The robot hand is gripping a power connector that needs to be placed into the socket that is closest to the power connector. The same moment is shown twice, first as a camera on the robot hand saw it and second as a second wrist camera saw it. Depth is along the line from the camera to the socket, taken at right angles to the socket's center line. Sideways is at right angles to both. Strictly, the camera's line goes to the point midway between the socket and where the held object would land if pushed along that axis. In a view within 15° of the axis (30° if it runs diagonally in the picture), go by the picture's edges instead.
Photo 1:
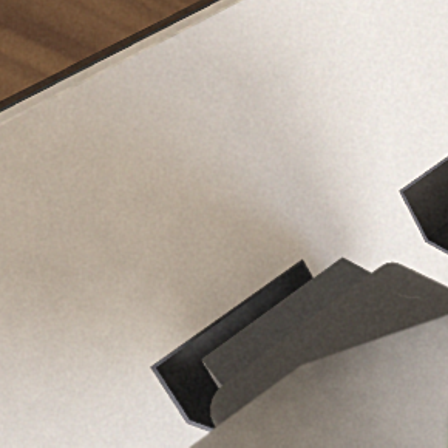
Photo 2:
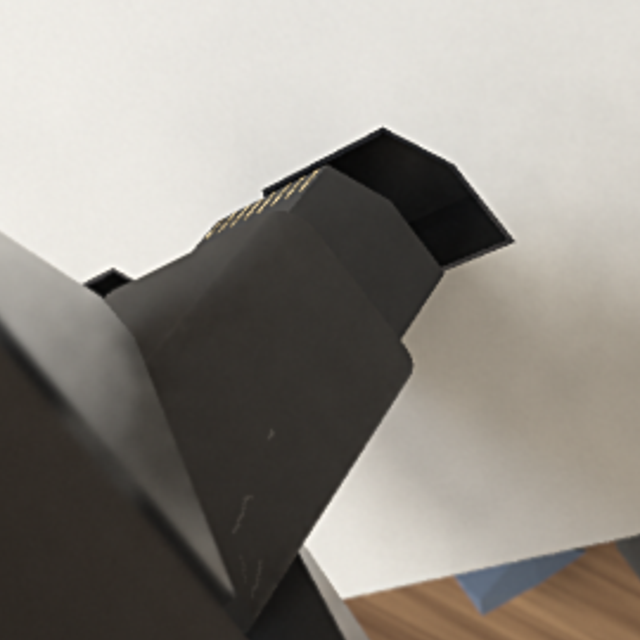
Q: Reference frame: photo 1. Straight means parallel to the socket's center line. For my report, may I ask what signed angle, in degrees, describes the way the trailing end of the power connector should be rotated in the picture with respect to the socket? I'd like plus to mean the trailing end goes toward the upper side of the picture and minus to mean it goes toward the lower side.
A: +3°

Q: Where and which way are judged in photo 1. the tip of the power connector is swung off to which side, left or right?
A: left

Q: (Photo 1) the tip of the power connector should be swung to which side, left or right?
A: right

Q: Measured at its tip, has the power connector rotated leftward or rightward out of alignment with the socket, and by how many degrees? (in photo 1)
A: Leftward, 2°

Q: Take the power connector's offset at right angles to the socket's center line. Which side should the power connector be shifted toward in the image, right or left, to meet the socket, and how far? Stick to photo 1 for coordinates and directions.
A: Left, 4.6 mm

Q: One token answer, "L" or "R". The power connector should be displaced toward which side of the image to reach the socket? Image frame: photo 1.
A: L

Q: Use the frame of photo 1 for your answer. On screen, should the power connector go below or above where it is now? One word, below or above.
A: below
